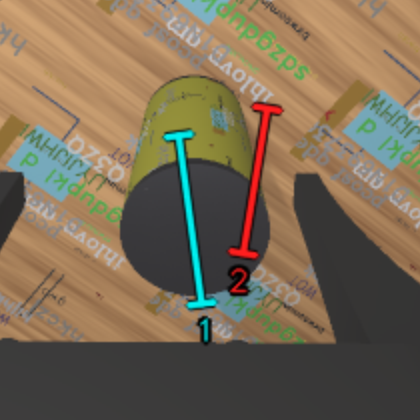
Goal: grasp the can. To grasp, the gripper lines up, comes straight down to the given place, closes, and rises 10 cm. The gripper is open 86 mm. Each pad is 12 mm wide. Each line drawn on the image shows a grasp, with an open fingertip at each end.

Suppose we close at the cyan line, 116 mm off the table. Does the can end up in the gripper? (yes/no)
yes
